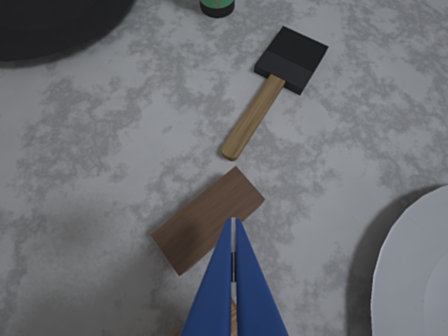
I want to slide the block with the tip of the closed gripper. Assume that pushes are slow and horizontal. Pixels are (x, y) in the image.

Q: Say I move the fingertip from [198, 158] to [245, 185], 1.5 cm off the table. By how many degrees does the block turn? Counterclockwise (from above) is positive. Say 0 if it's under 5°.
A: -45
